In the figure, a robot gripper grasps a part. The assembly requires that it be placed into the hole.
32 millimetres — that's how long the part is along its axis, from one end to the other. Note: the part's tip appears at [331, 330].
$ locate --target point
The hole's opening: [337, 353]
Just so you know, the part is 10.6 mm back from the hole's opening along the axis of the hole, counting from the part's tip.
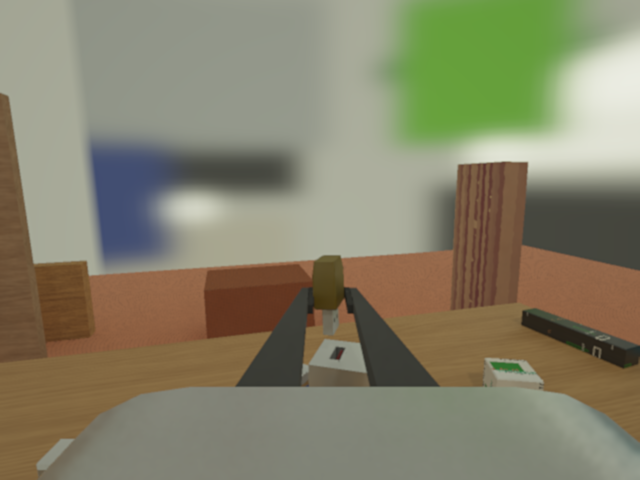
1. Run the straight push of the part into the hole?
No. Swing the part's back end 2 degrees to the right and 2 degrees toward the viewer, pivoting on its bottom. Move the part 2.7 mm to the right and 0.7 mm toward the viewer. Then push it straight in.
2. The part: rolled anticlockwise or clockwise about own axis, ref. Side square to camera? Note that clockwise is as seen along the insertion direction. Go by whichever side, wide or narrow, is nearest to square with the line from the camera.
clockwise
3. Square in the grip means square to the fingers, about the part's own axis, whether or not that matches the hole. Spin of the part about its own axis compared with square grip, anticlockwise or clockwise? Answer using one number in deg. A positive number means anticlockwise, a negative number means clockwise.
-15
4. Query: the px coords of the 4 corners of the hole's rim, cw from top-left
[335, 346], [345, 347], [339, 360], [328, 359]
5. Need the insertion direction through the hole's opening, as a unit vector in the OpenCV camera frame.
[0.01, 0.99, 0.17]
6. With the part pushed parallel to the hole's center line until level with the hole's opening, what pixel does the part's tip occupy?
[331, 352]
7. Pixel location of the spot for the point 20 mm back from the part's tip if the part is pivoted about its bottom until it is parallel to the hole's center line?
[331, 286]
